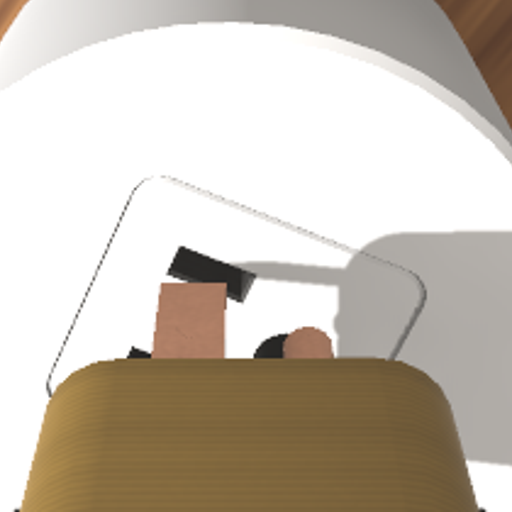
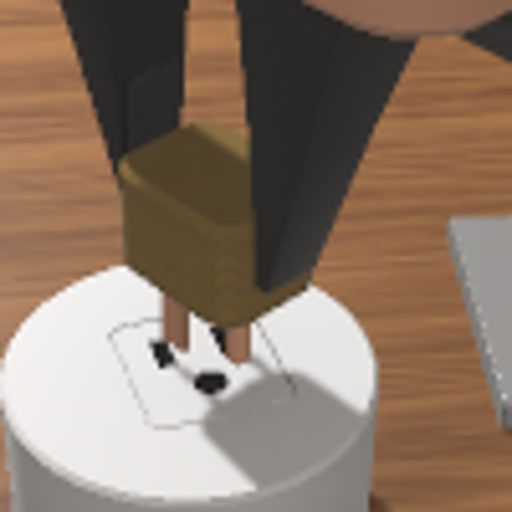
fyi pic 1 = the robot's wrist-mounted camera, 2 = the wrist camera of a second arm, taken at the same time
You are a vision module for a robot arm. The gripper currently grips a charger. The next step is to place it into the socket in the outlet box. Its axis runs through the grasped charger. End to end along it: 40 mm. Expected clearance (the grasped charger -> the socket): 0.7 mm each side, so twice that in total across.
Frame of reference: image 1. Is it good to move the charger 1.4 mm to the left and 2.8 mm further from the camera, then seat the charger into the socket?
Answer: No. Roll the charger 24° clockwise, as seen from its back end. Then make that move, and guide it straight in.

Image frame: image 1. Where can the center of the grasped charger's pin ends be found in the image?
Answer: (247, 344)

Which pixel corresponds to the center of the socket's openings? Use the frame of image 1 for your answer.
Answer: (233, 342)

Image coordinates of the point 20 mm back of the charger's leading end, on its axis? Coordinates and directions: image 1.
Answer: (248, 504)

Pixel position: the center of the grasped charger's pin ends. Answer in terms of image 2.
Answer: (217, 343)

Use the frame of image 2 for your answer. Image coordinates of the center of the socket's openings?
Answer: (201, 363)

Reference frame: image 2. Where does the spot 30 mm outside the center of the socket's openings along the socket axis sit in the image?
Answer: (200, 238)

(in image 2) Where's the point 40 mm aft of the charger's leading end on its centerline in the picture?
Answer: (217, 171)

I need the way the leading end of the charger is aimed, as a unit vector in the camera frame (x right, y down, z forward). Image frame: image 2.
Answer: [-0.04, 0.78, 0.63]

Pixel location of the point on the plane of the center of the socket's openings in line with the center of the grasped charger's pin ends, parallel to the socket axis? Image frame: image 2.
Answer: (217, 360)

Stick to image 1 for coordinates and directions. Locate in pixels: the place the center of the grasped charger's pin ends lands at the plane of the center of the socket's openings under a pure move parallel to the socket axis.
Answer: (247, 318)
